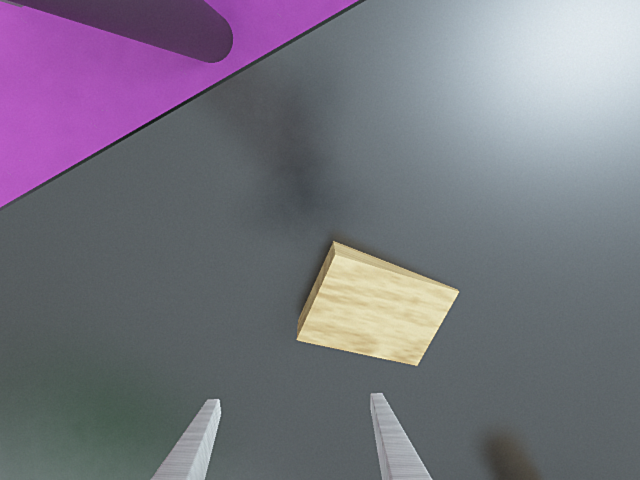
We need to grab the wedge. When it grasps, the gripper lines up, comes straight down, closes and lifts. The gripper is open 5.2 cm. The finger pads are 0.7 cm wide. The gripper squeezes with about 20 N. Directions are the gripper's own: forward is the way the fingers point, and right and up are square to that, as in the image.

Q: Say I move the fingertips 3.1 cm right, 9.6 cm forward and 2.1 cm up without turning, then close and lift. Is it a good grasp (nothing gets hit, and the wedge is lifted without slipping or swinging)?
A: No

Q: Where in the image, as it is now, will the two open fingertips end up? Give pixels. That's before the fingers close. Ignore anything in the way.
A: (308, 249) and (404, 246)

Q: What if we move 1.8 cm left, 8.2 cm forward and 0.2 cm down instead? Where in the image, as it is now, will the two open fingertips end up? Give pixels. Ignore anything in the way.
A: (219, 304) and (317, 300)

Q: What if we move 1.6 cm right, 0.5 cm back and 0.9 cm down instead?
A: (266, 435) and (418, 429)

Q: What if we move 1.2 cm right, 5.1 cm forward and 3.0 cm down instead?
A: (273, 383) and (381, 380)

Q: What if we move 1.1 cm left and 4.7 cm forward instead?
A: (217, 335) and (333, 330)
